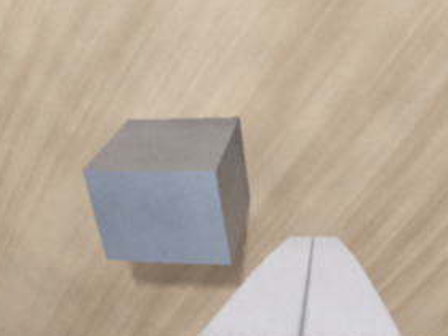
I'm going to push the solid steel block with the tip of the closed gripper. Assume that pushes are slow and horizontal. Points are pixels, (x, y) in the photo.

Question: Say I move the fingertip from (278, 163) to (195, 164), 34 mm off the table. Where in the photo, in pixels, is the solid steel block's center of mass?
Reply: (173, 187)

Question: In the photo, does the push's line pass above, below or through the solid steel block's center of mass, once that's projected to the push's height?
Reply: Above it

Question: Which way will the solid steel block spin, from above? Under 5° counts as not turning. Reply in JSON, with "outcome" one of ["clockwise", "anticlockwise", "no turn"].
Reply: {"outcome": "anticlockwise"}
